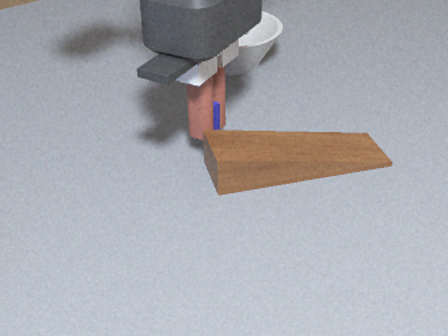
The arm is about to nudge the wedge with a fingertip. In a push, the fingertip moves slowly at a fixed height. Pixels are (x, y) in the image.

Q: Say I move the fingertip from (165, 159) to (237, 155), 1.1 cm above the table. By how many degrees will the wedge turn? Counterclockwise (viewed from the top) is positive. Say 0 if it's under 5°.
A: 0

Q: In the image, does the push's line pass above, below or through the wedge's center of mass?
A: Through it

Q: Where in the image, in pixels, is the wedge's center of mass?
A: (275, 156)

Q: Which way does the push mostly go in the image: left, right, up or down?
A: right
